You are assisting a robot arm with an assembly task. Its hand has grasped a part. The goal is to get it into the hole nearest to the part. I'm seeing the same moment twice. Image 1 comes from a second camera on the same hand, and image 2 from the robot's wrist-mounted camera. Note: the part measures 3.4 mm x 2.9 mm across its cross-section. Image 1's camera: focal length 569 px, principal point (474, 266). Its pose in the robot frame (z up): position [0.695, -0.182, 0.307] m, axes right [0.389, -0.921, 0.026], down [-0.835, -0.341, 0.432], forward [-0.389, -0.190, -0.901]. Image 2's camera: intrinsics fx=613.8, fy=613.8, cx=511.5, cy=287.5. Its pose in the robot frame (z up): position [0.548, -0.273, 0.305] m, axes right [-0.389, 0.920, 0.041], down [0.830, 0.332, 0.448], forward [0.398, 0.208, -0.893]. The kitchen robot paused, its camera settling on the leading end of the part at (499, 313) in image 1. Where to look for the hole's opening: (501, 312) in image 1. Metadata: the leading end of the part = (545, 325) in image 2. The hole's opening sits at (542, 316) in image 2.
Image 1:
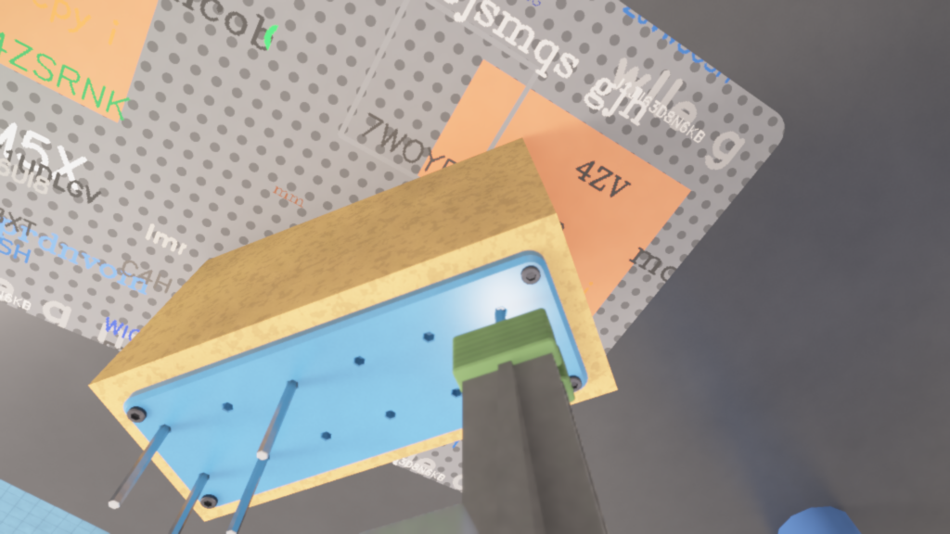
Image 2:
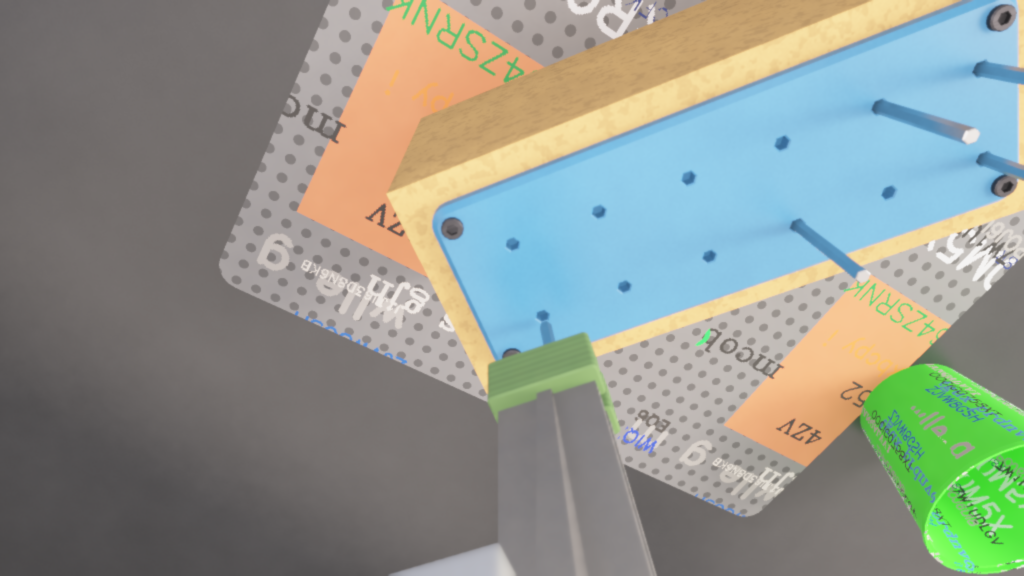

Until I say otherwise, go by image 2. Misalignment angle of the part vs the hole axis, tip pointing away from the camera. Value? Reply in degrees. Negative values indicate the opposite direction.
-2
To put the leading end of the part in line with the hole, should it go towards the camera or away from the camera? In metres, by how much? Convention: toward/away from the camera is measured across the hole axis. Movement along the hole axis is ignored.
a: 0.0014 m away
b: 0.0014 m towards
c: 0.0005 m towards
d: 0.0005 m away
b
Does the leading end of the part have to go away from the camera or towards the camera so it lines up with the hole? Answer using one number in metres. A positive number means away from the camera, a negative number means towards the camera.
-0.0014
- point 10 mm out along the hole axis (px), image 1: (503, 329)
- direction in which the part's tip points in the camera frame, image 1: [0.00, -0.40, 0.92]
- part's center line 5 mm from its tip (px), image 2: (547, 335)
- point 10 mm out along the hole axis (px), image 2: (545, 335)
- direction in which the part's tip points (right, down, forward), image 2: [-0.07, -0.48, 0.88]
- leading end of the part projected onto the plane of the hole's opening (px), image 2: (544, 320)
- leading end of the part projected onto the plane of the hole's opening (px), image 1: (499, 308)
